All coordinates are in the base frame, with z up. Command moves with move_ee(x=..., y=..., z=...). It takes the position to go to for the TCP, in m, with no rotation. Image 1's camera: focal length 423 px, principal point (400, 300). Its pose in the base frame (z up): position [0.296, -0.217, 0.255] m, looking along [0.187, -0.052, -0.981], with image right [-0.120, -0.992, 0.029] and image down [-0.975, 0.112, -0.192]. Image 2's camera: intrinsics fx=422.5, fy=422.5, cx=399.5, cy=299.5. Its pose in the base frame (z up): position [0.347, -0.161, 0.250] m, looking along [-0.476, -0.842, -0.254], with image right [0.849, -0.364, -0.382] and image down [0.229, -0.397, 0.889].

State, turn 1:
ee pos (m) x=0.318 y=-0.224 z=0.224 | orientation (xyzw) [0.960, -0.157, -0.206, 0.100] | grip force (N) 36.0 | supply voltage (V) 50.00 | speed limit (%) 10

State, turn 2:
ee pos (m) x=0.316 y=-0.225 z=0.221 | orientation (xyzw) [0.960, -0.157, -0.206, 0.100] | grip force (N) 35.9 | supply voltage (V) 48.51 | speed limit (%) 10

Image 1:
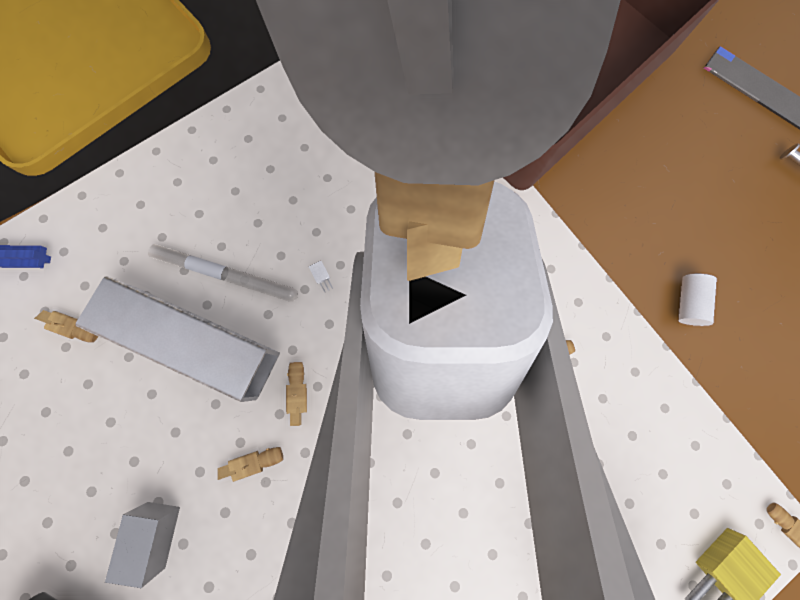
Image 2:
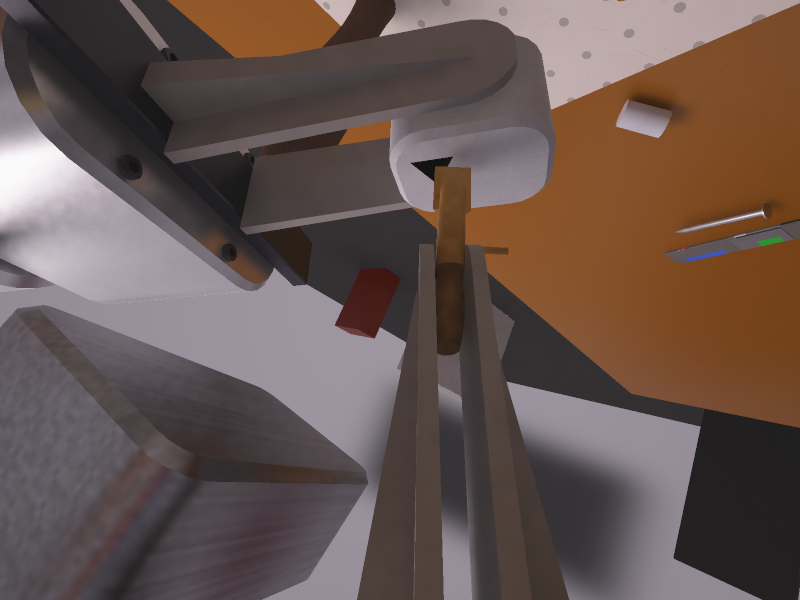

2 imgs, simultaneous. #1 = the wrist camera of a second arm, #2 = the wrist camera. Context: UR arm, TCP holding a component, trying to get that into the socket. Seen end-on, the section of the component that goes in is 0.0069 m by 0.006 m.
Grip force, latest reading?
35.9 N

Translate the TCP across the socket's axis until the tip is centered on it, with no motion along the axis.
move_ee(x=0.313, y=-0.225, z=0.222)

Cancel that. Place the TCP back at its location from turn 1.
move_ee(x=0.318, y=-0.224, z=0.224)
